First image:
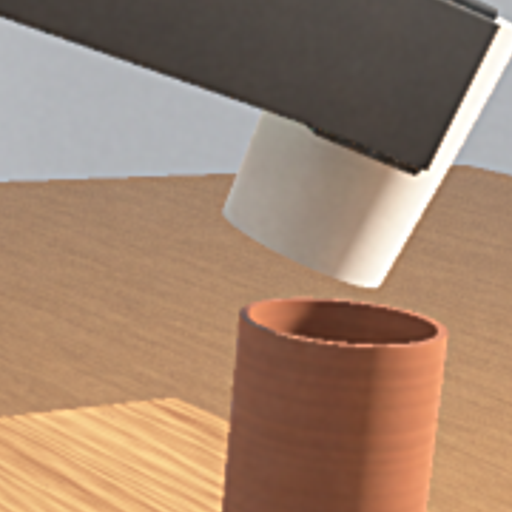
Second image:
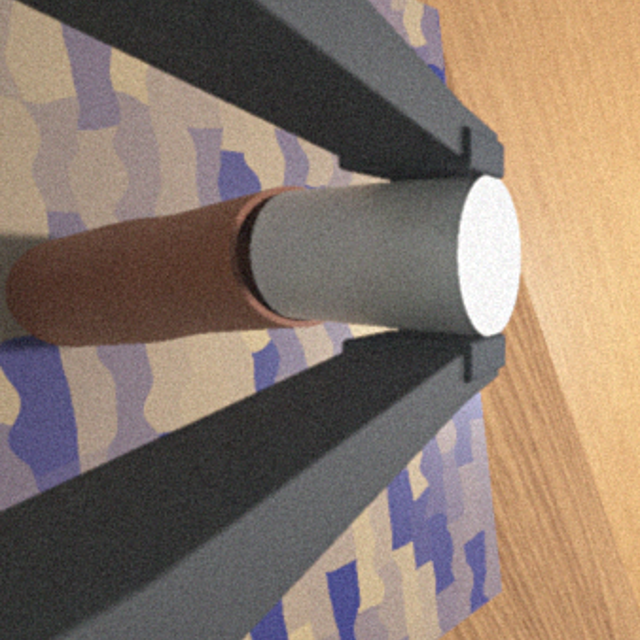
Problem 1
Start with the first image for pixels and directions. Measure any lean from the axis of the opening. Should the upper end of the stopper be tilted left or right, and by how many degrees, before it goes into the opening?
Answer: Left, 20.0 degrees

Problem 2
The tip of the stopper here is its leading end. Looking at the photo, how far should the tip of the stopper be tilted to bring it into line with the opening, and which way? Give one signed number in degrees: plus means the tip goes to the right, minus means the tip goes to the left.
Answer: 20.0°

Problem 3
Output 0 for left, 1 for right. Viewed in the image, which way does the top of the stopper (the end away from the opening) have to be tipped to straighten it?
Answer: 0

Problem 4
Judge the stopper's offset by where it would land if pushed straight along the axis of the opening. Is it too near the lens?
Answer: Yes

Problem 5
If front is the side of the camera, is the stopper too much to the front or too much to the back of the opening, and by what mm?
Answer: Too much to the front, 3 mm.

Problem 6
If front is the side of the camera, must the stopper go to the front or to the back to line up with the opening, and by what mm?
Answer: To the back, 3 mm.

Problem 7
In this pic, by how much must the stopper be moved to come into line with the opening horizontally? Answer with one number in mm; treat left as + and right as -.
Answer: -7 mm

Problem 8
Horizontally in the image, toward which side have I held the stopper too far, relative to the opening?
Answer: The left.
